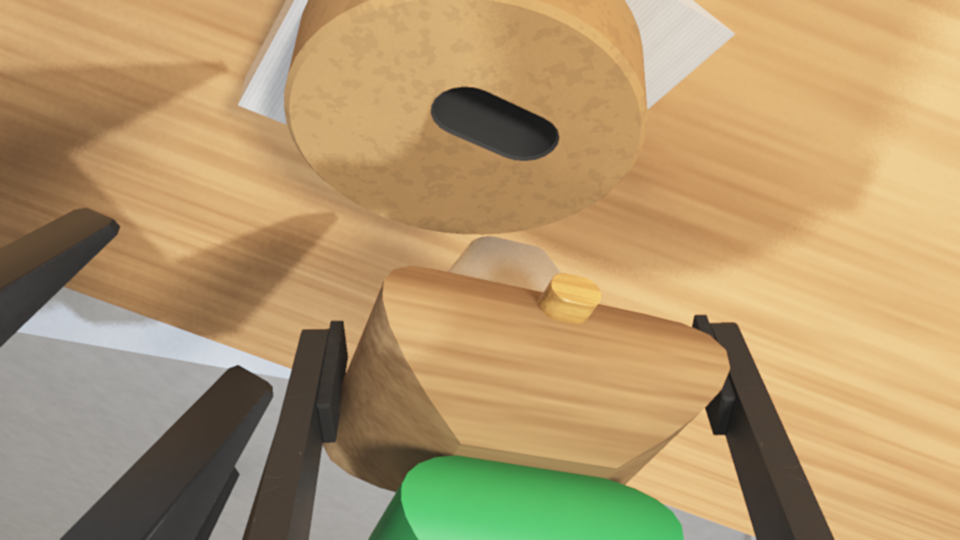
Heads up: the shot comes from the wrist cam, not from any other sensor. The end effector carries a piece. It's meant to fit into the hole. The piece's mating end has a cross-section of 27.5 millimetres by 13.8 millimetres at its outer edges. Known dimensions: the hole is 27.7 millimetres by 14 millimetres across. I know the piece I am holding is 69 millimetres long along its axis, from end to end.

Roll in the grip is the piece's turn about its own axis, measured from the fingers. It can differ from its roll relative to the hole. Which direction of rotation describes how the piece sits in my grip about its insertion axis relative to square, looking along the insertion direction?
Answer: Clockwise
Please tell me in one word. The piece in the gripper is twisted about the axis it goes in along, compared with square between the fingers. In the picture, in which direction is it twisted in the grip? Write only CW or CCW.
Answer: CW
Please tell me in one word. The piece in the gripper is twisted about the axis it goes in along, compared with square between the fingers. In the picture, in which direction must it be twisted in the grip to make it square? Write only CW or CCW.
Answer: CCW
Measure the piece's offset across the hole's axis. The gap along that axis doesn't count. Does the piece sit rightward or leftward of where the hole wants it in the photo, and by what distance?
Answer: Rightward, 3.5 mm
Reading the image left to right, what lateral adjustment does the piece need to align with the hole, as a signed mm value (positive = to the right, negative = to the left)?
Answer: -3.5 mm
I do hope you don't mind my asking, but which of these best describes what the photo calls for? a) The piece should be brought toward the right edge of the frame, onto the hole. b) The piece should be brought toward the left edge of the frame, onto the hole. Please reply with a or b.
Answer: b
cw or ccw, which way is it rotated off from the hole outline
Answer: ccw
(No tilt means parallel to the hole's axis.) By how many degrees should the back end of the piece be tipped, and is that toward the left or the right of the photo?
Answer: 3°, toward the left.
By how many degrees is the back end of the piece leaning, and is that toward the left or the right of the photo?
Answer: 3°, toward the right.
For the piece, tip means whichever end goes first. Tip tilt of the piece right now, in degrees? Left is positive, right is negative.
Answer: +3°
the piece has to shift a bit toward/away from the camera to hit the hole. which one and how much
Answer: toward, 6.3 mm
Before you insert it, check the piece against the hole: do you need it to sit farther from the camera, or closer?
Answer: Closer
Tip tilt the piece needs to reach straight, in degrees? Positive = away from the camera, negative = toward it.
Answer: -8°
